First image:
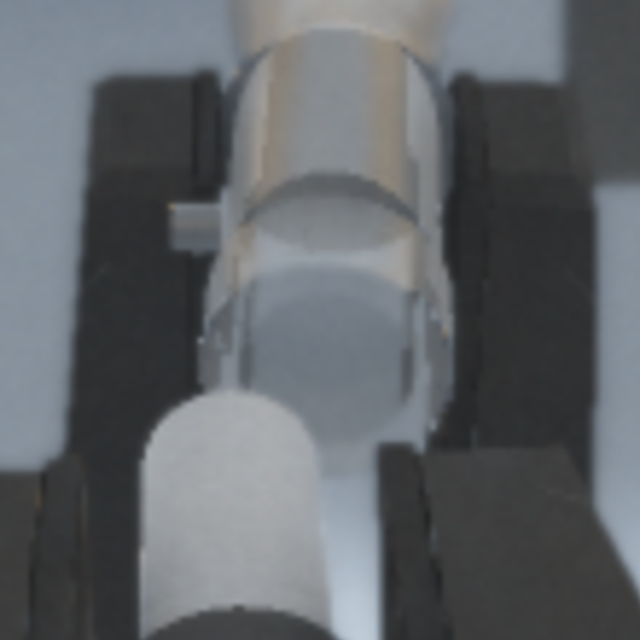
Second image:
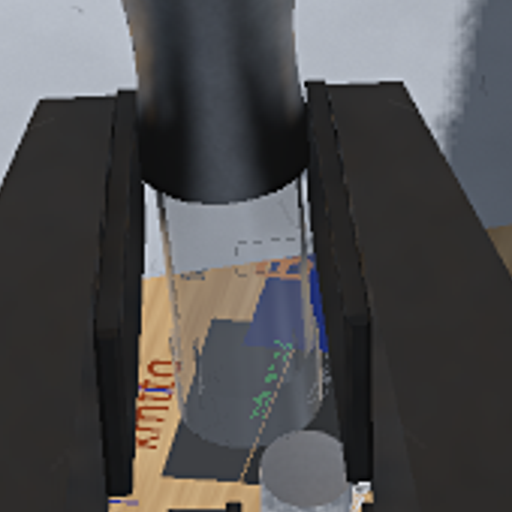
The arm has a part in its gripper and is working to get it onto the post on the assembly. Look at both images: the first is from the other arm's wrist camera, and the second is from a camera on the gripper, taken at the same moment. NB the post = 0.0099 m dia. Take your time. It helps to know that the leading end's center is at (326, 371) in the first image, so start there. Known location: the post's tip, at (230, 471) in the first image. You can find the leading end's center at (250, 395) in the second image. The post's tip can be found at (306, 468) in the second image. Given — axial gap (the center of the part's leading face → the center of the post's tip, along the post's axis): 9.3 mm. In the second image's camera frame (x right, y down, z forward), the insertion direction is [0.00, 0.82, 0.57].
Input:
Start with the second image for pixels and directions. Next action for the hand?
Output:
Swing the part's tail end 4° right and 7° towards the camera, pivoting on its leading end. Shift the part 5.9 mm right and 1.7 mm towards the camera. Then slide it straight on.
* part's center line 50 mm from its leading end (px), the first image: (340, 29)
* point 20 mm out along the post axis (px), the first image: (225, 333)
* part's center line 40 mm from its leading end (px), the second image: (216, 66)
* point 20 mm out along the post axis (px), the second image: (309, 337)
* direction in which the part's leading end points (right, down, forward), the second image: [0.07, 0.88, 0.47]
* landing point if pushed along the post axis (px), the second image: (250, 454)
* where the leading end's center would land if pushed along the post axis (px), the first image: (334, 437)
